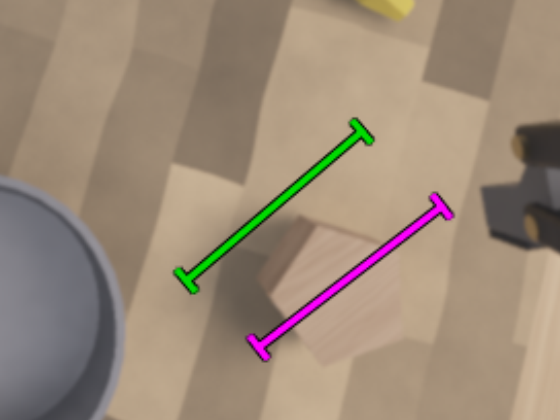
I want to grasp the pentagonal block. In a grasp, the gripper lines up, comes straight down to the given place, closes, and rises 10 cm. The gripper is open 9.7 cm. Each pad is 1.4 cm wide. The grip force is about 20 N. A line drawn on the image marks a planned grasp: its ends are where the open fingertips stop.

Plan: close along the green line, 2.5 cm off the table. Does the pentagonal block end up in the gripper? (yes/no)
no
